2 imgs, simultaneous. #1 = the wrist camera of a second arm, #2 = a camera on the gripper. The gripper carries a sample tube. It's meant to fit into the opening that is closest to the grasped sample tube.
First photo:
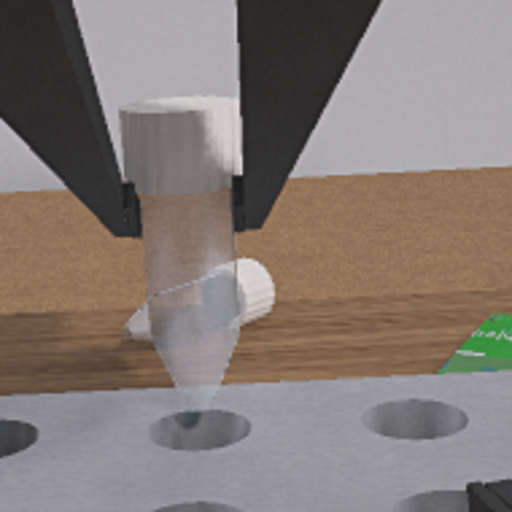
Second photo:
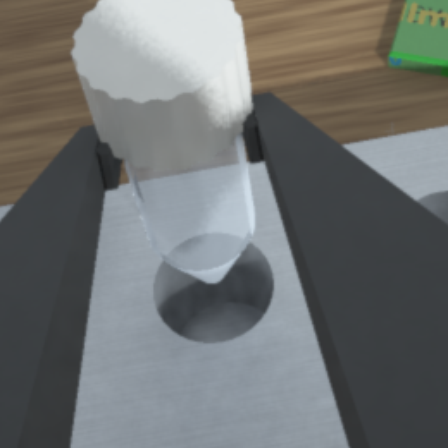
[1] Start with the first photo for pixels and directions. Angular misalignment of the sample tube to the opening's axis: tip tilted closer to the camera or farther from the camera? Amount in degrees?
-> 0°
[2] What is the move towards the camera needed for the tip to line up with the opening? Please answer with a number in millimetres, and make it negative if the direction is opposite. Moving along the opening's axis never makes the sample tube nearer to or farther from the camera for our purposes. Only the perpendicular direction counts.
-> 0
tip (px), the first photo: [200, 408]
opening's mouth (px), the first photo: [199, 429]
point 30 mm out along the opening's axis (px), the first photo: [189, 285]
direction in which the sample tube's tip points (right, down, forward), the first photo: [0.06, 0.92, 0.39]
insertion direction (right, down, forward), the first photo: [0.06, 0.92, 0.39]
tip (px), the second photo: [212, 271]
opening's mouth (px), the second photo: [213, 285]
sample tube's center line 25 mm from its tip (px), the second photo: [192, 188]
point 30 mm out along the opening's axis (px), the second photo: [189, 186]
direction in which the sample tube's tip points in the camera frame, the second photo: [0.13, 0.70, 0.71]
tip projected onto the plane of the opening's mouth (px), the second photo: [215, 285]
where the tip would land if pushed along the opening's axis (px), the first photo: [201, 429]
